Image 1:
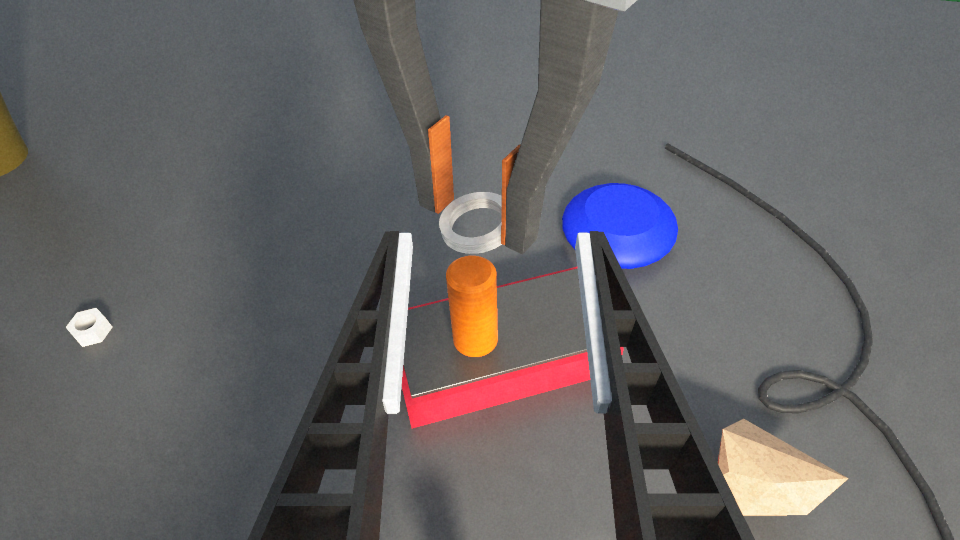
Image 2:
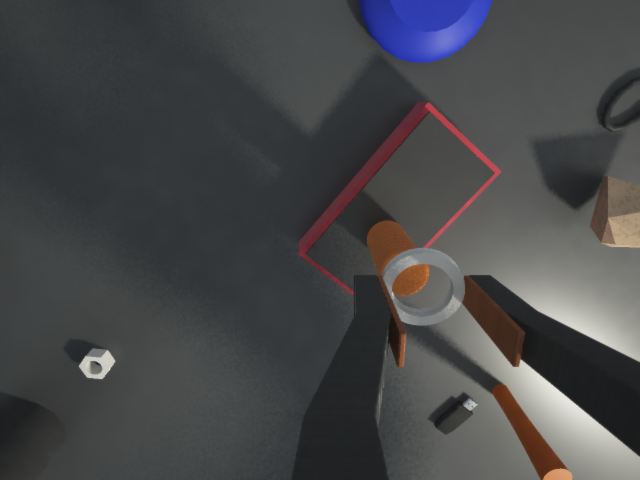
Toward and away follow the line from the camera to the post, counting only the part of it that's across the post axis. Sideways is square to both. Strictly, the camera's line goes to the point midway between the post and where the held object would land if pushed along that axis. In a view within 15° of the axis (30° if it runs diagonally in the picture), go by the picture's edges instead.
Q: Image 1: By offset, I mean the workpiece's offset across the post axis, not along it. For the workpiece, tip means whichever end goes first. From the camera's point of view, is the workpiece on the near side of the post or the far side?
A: The far side.
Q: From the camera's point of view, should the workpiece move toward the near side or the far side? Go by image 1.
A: Toward the near side.
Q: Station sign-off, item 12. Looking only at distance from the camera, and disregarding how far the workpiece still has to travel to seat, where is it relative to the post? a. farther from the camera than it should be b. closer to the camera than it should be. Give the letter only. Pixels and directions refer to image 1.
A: a
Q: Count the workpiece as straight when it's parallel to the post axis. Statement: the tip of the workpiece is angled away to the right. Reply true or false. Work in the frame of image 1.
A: true
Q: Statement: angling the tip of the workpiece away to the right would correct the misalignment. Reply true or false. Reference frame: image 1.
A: false
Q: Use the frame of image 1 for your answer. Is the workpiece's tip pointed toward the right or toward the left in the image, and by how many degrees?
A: Toward the right, 8°
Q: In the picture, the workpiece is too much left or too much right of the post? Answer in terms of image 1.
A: Too much right
